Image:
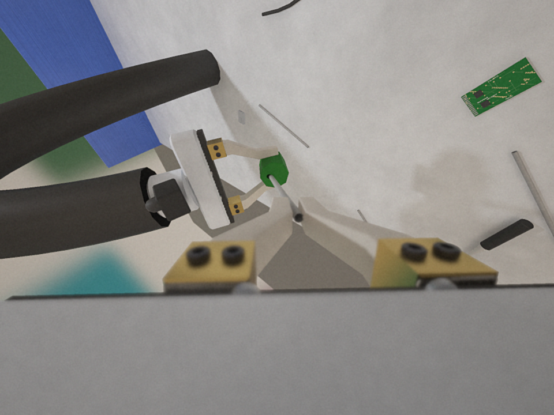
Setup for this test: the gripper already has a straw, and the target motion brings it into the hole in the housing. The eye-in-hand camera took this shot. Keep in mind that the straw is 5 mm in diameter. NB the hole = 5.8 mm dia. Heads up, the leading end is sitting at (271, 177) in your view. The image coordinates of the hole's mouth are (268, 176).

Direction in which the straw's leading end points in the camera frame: [-0.12, -0.28, 0.95]
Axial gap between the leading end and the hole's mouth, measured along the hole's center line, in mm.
Hard to tell from this far: probably 0 to 18 mm. A closer look would help.
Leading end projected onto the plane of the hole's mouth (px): (271, 176)
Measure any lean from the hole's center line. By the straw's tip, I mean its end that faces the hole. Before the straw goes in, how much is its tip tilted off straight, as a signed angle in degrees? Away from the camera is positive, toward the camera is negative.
+19°
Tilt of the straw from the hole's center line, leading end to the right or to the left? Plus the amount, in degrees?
Left, 4 degrees
